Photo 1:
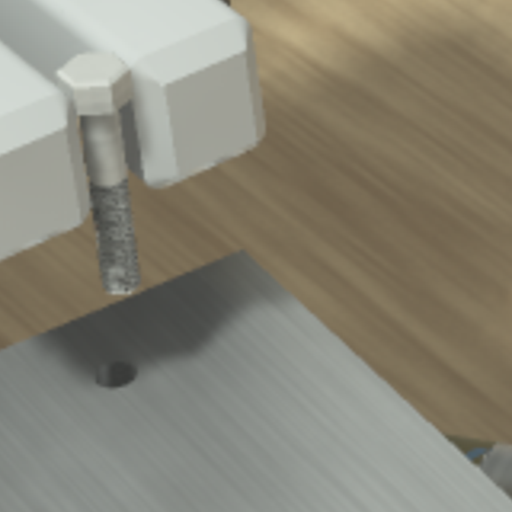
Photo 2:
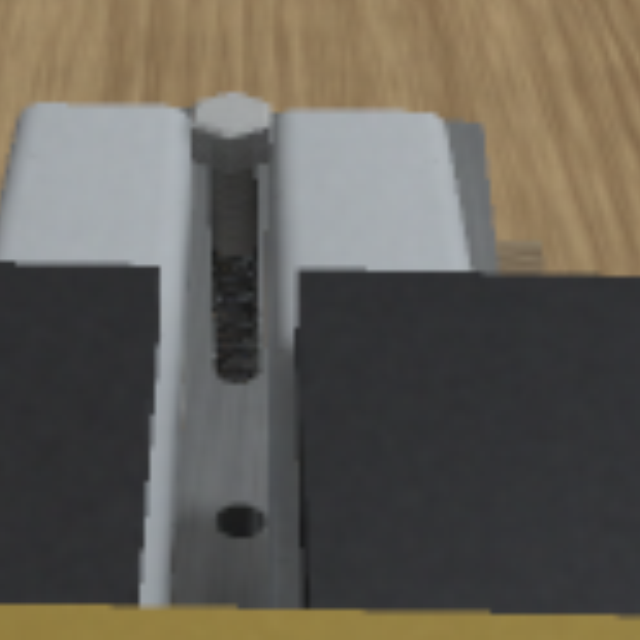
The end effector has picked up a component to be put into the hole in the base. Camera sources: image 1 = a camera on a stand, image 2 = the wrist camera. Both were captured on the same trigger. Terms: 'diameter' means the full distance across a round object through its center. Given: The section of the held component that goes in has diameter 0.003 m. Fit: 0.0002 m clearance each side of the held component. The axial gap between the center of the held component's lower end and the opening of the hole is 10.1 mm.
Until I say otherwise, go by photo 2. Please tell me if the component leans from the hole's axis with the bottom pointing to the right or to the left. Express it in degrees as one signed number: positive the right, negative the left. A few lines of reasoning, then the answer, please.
Bottom at (237, 370)
10 mm back along its center line: (234, 241)
If it were straight, that would be at (240, 240)
The difference has a component of 6.6 px to the left
At about 16.21 px/mm, that's 6.6 / 16.21 = 0.4 mm
Its back end leans asin(0.4 / 10) = 2° that way, so its bottom points to the right
So: 2
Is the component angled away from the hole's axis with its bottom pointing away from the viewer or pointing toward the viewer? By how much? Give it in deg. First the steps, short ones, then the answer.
If it were straight, the component would be seen about 53° from end-on
It's seen about 52° from end-on
Its back end leans 53 - 52 = 1° toward the viewer, so its bottom points away from the viewer
So: 1 degree away
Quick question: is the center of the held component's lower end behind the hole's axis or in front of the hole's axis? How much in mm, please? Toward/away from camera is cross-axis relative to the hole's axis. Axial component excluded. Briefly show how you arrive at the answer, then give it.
Photo 2: bottom at (237, 370), hole at (240, 521)
Photo 1: bottom at (121, 284), hole at (115, 375)
Let g be the gap along the axis, d the offset away from photo 2's camera, and s the offset to the right in photo 2
s ≈ -0.5 mm
In photo 2 it looks 9.4 mm out along the axis: 0.75 g + 0.66 d = 9.4
In photo 1 it looks 6.7 mm out along the axis: 0.8 g - 0.54 d - 0.25 s = 6.7
Solving: g = 10.1 mm, d = 2.8 mm
So: 2.8 mm behind
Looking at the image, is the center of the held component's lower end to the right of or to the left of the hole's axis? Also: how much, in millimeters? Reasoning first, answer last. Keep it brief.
Bottom at (237, 370), hole at (240, 521)
Gap along the axis ≈ 10.1 mm
Pushed straight in, it lands at (234, 493)
Its miss has a component of 7.2 px to the left
Scale that way ≈ 15.19 px/mm
Offset = 7.2 / 15.19 = 0.5 mm
So: 0.5 mm left
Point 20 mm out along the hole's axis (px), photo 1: (79, 164)
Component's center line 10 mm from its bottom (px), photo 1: (106, 174)
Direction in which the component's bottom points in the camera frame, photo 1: [-0.01, 0.84, 0.54]
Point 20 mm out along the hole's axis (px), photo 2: (247, 266)
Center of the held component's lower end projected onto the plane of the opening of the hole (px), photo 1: (139, 389)
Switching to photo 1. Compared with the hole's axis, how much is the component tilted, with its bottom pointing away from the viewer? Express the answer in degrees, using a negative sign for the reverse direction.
-2
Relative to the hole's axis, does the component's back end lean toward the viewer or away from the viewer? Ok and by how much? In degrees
2 degrees away
